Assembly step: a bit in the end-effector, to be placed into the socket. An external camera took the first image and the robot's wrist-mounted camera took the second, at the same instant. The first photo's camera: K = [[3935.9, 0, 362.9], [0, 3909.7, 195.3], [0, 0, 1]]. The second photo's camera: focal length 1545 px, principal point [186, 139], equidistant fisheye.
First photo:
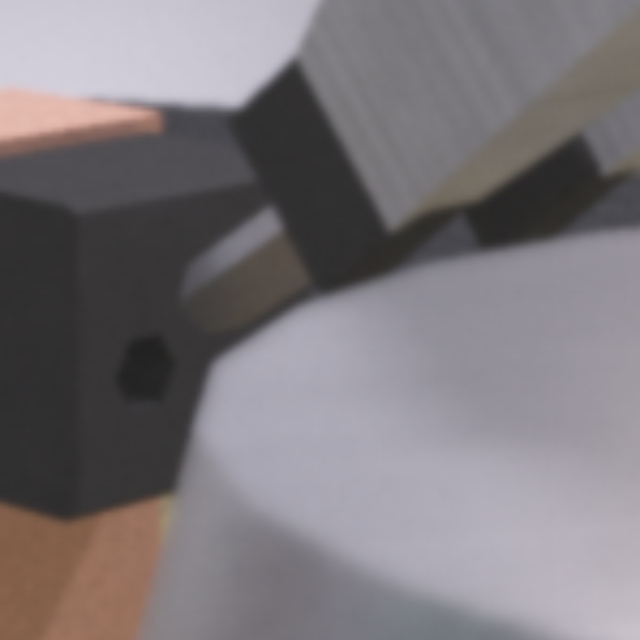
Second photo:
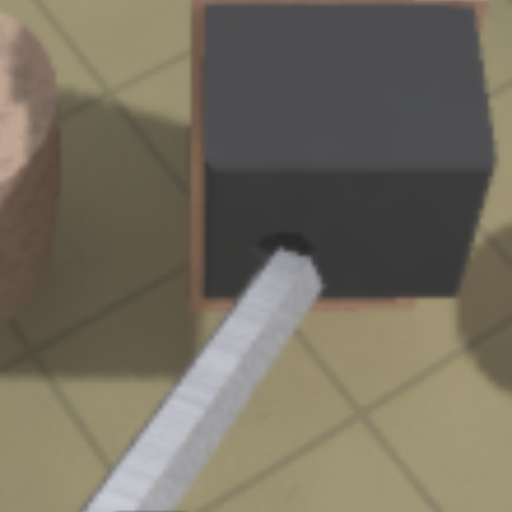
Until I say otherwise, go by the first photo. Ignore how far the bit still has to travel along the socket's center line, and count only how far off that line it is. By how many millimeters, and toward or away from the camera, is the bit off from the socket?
2 mm toward the camera.
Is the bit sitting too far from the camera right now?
No
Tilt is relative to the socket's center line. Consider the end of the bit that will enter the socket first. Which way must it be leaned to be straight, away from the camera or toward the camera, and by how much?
Toward the camera, 32°
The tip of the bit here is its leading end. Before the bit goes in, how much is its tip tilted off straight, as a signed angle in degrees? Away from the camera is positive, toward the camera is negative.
+32°
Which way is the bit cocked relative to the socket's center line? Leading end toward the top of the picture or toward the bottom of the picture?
Down
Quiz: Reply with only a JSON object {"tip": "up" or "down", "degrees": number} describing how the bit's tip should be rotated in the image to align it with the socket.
{"tip": "up", "degrees": 15}
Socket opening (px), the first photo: [145, 372]
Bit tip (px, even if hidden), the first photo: [214, 297]
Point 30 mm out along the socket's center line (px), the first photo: [385, 429]
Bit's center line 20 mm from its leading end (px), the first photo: [282, 250]
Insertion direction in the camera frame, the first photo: [-0.73, -0.14, 0.67]
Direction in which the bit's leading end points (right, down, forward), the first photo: [-0.33, 0.22, 0.92]
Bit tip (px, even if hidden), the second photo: [292, 275]
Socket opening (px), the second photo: [282, 249]
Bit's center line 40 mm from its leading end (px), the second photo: [135, 498]
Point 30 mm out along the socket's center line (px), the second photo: [291, 486]
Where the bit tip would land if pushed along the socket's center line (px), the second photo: [289, 209]
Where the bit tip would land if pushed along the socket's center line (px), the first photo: [148, 282]
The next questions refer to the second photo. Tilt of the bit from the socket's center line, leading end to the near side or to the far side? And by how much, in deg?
Far side, 27 deg
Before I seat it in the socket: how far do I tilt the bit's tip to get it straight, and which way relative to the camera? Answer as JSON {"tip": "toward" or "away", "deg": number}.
{"tip": "toward", "deg": 27}
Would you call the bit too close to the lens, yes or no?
Yes
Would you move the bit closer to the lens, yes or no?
No
